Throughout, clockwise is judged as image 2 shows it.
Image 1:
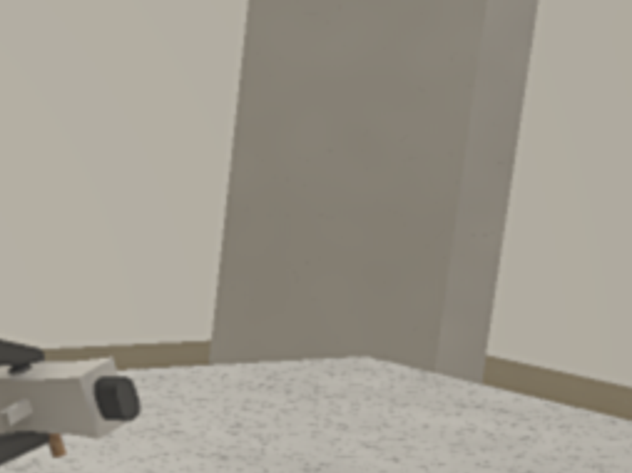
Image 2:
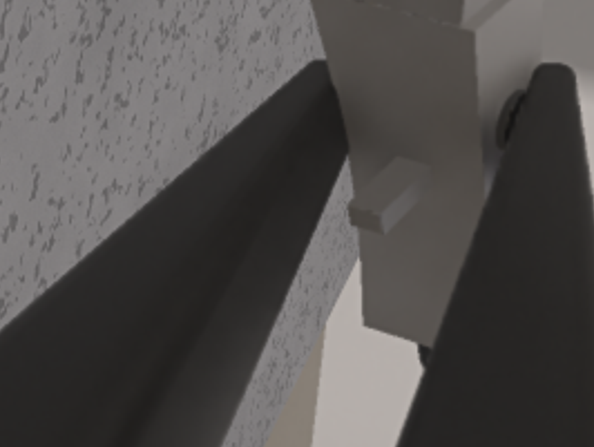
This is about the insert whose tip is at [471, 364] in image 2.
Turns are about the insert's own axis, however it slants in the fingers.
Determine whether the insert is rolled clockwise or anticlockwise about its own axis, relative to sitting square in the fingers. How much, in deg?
Clockwise, 19°
